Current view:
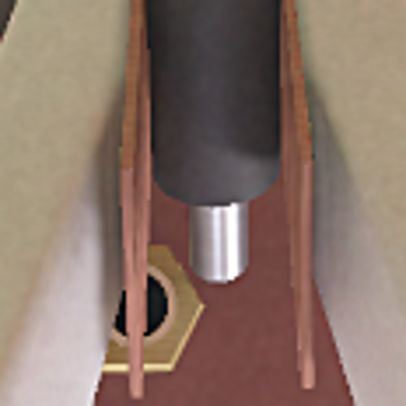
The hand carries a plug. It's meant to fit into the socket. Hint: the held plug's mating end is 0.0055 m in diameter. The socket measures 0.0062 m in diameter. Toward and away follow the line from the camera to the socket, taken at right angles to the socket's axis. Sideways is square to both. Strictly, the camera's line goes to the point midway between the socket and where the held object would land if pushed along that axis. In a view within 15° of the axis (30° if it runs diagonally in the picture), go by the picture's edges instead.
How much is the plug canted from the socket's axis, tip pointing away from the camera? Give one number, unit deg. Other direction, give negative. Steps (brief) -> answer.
Tip at (219, 268)
20 mm back along its center line: (215, 79)
If it were straight, that would be at (266, 183)
The difference has a component of 83.5 px farther from the camera
At about 10.78 px/mm, that's 83.5 / 10.78 = 7.7 mm
Its tail end leans asin(7.7 / 20) = 23° that way, so its tip points closer to the camera
Answer: -23

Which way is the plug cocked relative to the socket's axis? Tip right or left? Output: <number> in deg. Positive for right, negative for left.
24

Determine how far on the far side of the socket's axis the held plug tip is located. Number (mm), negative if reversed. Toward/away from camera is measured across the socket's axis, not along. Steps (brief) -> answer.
Tip at (219, 268), socket at (136, 304)
Gap along the axis ≈ 7.3 mm
Pushed straight in, it lands at (204, 295)
Its miss has a component of 42.2 px farther from the camera
Scale that way ≈ 10.59 px/mm
Offset = 42.2 / 10.59 = 4.0 mm
Answer: 4.0
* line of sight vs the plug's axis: 52 deg
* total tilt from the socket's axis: 34 deg
